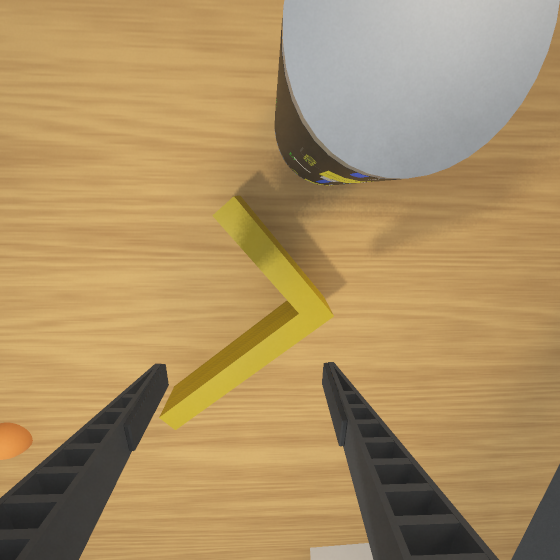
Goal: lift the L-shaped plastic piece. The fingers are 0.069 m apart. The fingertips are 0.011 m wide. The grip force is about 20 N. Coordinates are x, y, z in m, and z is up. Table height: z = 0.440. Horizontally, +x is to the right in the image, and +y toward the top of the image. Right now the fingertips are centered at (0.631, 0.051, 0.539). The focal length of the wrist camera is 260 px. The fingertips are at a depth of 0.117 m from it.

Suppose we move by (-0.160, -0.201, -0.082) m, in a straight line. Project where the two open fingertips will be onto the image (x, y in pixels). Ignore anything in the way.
(60, 493) and (133, 491)

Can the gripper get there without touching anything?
Yes

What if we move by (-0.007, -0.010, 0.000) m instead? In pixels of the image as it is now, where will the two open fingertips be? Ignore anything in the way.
(154, 393) and (305, 391)

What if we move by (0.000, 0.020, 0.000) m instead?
(161, 334) and (324, 334)
